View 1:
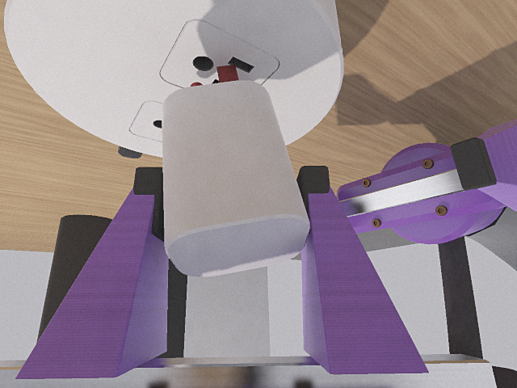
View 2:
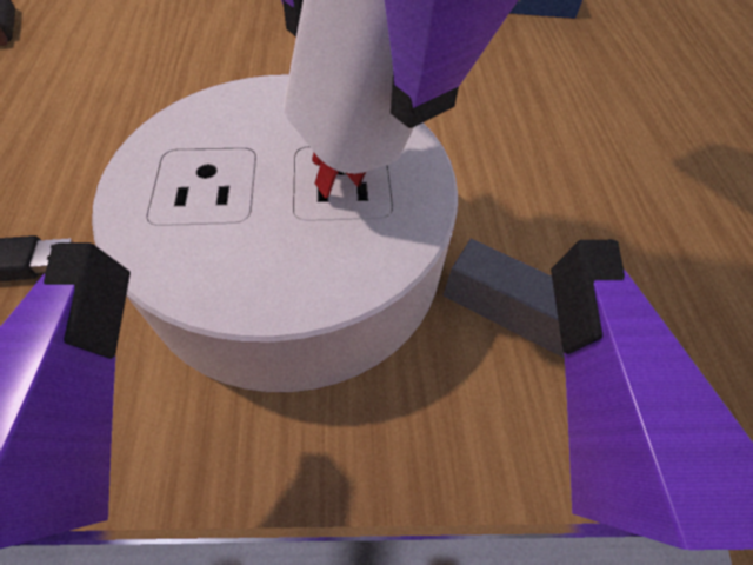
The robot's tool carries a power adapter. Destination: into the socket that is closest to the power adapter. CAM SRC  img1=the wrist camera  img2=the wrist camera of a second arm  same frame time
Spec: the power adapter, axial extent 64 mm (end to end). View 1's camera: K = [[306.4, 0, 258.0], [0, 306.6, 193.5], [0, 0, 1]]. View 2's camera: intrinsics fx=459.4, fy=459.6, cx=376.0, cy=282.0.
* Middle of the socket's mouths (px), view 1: (218, 70)
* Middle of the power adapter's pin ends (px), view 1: (213, 84)
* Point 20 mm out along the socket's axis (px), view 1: (217, 120)
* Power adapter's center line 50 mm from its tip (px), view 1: (233, 203)
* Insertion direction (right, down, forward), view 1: [-0.03, -0.94, 0.33]
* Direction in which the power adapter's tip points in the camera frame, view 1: [-0.18, -0.82, 0.54]
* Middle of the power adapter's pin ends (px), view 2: (328, 174)
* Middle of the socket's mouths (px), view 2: (342, 180)
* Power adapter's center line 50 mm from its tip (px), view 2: (379, 23)
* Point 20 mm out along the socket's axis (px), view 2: (340, 130)
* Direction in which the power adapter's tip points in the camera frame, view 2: [-0.32, 0.53, 0.78]
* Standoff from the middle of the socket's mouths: 3 mm
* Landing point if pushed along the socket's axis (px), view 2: (328, 181)
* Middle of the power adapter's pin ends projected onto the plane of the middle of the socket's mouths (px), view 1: (213, 77)
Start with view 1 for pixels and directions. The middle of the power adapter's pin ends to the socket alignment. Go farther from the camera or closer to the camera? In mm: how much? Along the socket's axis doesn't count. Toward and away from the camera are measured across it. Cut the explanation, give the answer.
Closer, 4 mm
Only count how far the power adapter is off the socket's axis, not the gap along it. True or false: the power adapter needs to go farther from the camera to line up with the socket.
False
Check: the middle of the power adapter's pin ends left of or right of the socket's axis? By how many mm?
Left, 2 mm
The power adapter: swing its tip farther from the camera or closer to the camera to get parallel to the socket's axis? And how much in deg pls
Closer, 15°
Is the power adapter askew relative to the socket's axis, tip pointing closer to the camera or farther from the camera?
Farther
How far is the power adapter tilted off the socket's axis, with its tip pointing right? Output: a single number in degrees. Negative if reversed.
-7
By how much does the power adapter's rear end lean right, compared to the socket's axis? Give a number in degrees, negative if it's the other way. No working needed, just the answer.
7
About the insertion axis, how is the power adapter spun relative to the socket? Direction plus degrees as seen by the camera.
CCW 34°
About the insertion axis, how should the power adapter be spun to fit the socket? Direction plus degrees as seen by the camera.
CW 34°
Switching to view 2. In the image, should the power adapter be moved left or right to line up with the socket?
Right
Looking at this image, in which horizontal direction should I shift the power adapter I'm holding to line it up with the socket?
To the right.
